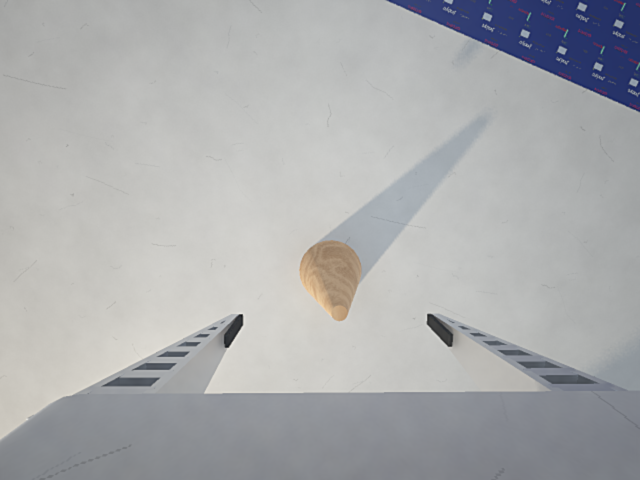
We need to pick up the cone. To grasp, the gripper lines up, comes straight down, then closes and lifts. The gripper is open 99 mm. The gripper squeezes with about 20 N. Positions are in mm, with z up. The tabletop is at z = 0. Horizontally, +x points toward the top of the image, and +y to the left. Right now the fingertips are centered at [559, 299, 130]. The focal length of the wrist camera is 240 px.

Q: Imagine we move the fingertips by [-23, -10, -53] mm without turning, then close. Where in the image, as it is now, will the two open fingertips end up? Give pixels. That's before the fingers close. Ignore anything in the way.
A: [279, 315] and [407, 315]

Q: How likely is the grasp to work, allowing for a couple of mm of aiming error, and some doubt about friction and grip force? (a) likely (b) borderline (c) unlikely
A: c
